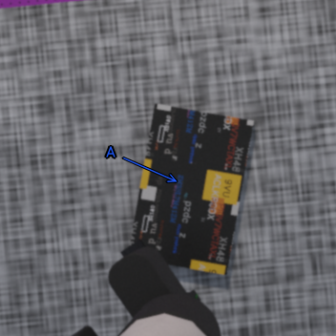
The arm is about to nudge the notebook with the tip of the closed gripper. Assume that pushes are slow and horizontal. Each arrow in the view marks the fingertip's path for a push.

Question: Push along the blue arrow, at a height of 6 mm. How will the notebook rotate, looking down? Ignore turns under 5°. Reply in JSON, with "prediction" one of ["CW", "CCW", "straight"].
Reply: {"prediction": "straight"}
